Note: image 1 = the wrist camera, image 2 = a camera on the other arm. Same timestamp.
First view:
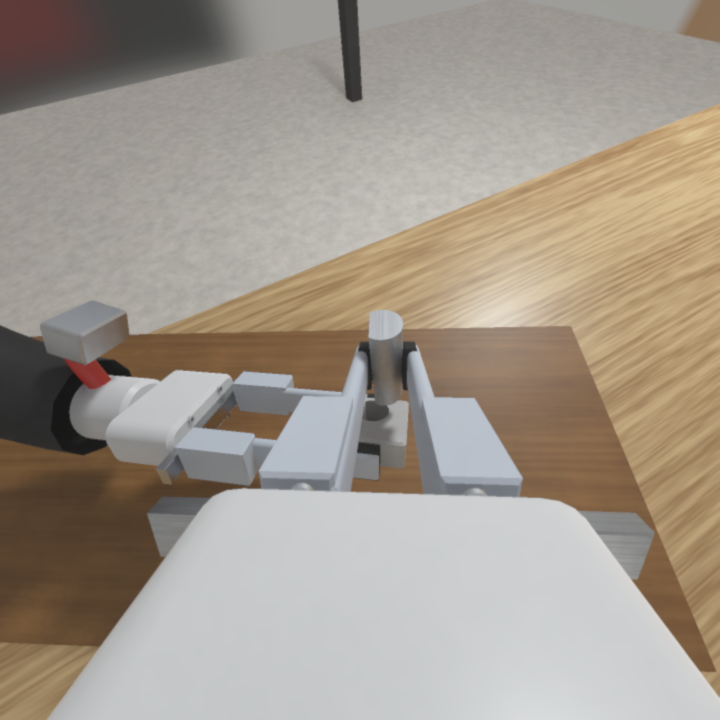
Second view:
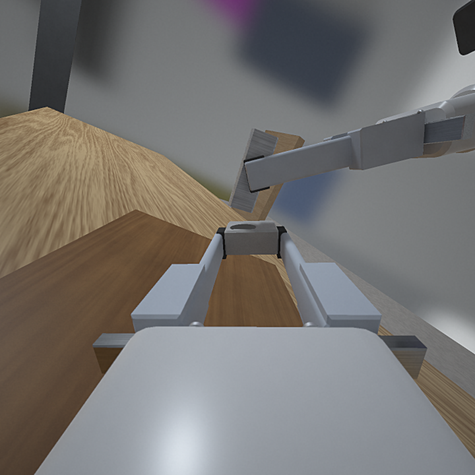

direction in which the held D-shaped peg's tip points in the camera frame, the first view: [0.08, 0.63, 0.78]
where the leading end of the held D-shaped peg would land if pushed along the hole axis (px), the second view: x=240, y=225
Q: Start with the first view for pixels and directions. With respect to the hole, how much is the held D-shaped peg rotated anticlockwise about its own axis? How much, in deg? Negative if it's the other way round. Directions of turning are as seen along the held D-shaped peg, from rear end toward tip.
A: 6
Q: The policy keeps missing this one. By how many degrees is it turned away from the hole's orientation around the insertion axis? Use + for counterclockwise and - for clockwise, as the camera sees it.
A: 6°
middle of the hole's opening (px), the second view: x=243, y=227
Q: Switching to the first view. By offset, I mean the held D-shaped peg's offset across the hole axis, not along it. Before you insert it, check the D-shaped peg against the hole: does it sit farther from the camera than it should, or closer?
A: Farther
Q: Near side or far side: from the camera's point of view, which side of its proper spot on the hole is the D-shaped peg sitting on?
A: Far side
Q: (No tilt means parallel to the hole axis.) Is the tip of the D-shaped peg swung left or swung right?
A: It's swung right.
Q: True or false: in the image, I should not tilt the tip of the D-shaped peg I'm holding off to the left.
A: False
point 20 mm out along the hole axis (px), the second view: x=242, y=202
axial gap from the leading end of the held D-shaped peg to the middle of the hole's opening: 14 mm
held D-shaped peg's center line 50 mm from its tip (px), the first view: x=382, y=334
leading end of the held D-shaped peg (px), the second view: x=240, y=208
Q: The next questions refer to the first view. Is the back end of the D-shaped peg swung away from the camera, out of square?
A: No
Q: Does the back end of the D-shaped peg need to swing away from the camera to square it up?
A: Yes
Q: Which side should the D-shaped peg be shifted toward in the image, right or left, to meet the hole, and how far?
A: Left, 8 mm
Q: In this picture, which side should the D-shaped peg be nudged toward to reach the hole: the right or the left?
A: It should be nudged toward the left.
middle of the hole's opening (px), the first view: x=372, y=410
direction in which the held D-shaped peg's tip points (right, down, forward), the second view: [-0.31, 0.89, 0.34]
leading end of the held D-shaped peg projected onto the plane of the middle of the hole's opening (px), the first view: x=384, y=409
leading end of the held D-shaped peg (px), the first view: x=384, y=391
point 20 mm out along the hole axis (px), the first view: x=372, y=384
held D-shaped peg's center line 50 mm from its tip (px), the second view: x=261, y=144
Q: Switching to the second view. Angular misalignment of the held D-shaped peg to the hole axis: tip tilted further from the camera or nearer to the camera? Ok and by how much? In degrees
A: further, 2°
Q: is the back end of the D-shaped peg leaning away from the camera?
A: no
